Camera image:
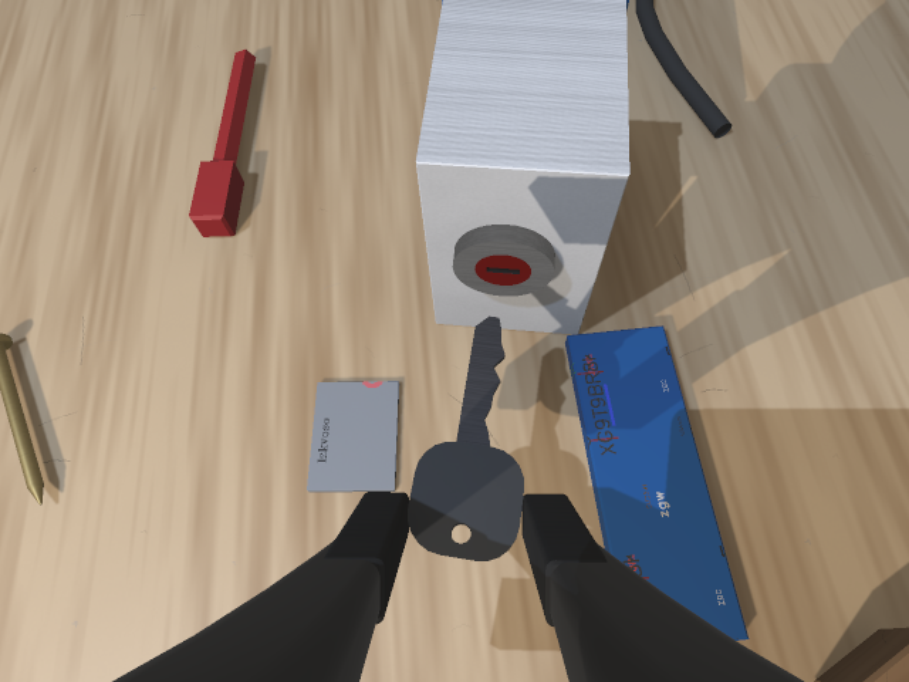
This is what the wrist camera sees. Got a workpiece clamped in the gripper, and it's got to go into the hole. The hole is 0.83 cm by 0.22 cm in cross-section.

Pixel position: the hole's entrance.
(503, 270)
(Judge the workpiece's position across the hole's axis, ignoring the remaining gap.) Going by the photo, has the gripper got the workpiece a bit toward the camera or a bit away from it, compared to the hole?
A bit toward the camera, 2.5 mm.
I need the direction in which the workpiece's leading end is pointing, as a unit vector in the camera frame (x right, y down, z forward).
[0.16, -0.90, 0.40]
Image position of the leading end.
(494, 318)
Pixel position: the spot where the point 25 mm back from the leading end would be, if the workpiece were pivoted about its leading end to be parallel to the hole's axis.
(485, 421)
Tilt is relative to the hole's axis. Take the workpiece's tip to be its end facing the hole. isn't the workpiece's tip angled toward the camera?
yes
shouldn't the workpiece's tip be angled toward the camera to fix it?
no
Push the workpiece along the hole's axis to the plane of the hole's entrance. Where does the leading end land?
(498, 264)
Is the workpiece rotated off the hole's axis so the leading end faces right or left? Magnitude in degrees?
right, 3.4°
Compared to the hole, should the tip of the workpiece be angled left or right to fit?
Left.
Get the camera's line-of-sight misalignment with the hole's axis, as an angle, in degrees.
57.7°
